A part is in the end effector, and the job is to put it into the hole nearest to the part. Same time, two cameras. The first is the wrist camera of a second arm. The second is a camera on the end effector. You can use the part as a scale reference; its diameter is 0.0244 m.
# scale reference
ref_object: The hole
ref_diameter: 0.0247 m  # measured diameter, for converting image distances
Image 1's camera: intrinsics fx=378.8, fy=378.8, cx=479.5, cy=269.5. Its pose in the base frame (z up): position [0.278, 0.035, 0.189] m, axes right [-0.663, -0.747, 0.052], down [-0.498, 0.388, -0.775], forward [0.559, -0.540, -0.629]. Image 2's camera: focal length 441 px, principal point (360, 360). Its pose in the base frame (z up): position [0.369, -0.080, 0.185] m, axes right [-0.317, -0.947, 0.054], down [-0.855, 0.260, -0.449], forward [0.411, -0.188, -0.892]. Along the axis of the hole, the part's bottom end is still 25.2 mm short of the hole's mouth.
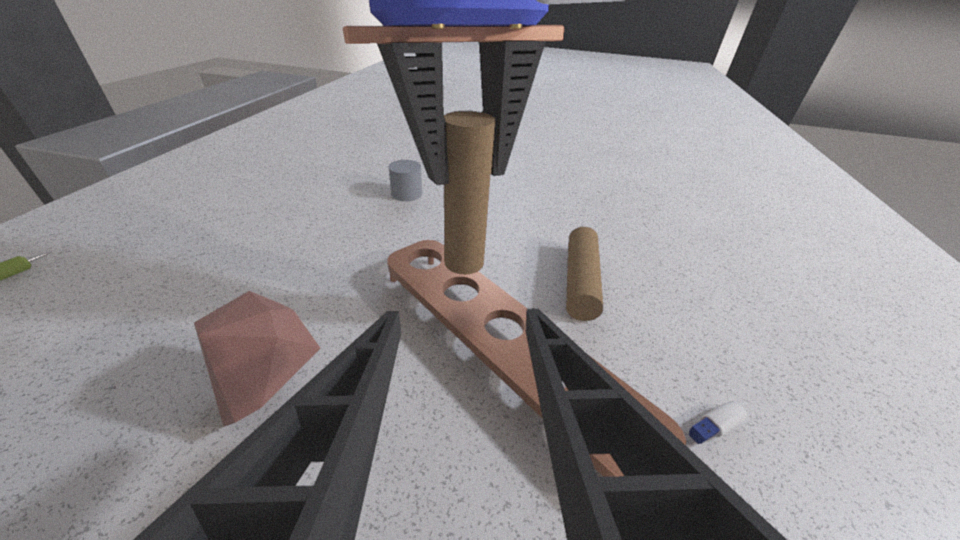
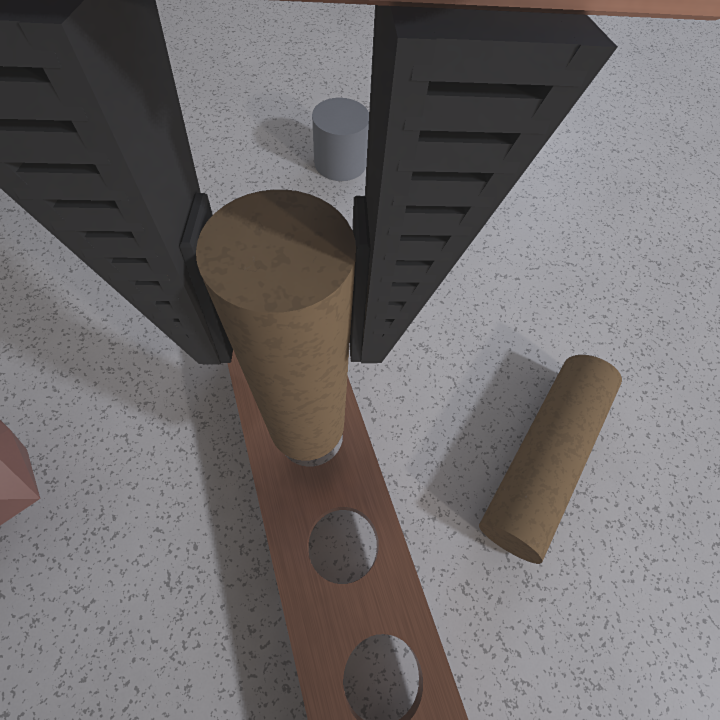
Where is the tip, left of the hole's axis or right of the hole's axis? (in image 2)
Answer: left
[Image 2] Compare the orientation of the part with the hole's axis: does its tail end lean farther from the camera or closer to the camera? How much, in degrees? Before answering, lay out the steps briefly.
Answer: Tip at (306, 423)
50 mm back along its center line: (295, 353)
If it were straight, that would be at (295, 353)
The difference has a component of 0.0 px closer to the camera
At about 3.9 px/mm, that's 0.0 / 3.9 = 0.0 mm
Its tail end leans asin(0.0 / 50) = 0° that way
So: 0 degrees
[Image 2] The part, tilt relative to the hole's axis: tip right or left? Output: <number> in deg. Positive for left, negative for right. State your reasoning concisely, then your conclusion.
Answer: Tip at (306, 423)
50 mm back along its center line: (295, 353)
If it were straight, that would be at (295, 353)
The difference has a component of 0.0 px left
At about 4.45 px/mm, that's 0.0 / 4.45 = 0.0 mm
Its tail end leans asin(0.0 / 50) = 0° that way
So: 0
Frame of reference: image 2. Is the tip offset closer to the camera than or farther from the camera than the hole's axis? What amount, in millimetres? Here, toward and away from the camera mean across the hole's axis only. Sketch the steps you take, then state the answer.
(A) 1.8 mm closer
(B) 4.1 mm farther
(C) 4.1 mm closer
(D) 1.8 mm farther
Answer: Image 2: tip at (306, 423), hole at (310, 434)
Image 1: tip at (464, 262), hole at (460, 288)
Let g be the gap along the axis, d the offset away from image 2's camera, and s the offset to the right in image 2
s ≈ -0.8 mm
In image 2 it looks 3.7 mm out along the axis: 0.3 g + 0.95 d + 0.01 s = 3.7
In image 1 it looks 16.2 mm out along the axis: 0.74 g + 0.56 d + 0.37 s = 16.2
Solving: g = 25.4 mm, d = -4.1 mm
So: C
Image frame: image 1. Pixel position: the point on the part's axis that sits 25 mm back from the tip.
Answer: (465, 227)
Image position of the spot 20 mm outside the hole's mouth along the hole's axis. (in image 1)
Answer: (461, 264)
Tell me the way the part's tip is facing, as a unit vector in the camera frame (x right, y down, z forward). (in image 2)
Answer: [-0.05, 0.45, 0.89]
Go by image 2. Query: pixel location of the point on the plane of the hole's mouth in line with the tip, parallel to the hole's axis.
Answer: (310, 444)
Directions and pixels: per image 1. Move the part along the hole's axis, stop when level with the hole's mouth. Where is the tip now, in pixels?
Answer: (463, 292)
